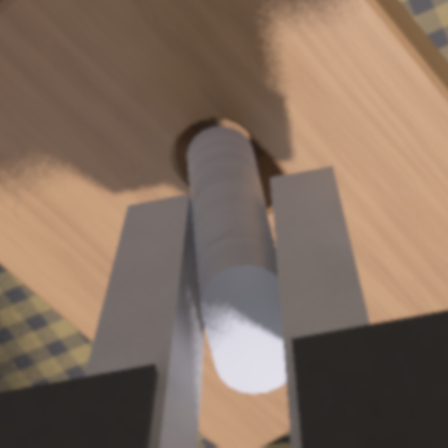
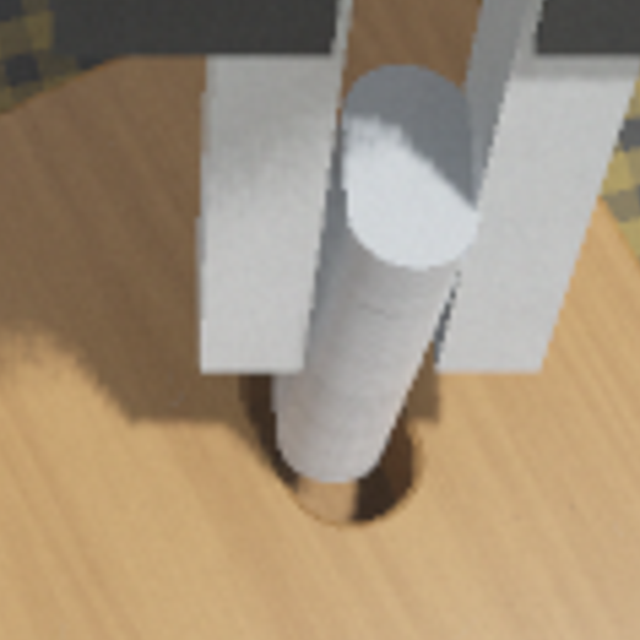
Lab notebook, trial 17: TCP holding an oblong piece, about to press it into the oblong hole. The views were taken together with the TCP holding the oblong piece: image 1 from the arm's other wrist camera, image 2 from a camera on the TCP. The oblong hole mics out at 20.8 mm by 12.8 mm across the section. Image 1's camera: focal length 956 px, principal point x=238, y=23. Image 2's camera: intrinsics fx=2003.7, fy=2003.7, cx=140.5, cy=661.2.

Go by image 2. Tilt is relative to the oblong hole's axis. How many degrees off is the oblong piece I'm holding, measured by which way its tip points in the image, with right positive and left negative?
-2°

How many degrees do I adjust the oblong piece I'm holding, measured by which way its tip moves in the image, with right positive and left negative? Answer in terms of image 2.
2°

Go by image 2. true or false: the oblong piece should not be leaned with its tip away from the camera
false

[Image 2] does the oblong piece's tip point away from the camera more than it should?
no

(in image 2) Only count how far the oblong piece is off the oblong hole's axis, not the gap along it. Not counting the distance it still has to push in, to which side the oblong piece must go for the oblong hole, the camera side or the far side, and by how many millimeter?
To the camera side, 1.1 mm.

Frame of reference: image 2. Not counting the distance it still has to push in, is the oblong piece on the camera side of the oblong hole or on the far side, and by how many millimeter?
On the far side, 1.1 mm.

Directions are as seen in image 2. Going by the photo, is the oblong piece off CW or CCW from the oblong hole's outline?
It's off 27° CW.

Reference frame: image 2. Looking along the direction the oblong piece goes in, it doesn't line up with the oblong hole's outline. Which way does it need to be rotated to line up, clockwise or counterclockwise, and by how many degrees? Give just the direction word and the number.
counterclockwise 27
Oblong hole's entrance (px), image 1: x=230, y=171
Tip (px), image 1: x=225, y=178
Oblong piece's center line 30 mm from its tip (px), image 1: x=243, y=288
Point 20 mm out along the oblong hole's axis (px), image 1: x=234, y=252
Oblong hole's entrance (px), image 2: x=331, y=422
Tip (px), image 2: x=328, y=395
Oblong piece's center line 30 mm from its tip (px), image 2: x=389, y=224
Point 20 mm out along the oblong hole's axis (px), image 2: x=352, y=345
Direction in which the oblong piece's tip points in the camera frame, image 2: [-0.08, 0.34, 0.94]
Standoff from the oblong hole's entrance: 3.8 mm
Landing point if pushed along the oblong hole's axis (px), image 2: x=324, y=409
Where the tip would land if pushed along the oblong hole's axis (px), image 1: x=225, y=164

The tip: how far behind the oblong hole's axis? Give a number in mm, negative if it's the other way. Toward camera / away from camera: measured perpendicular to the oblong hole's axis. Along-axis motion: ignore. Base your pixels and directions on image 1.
-1.2
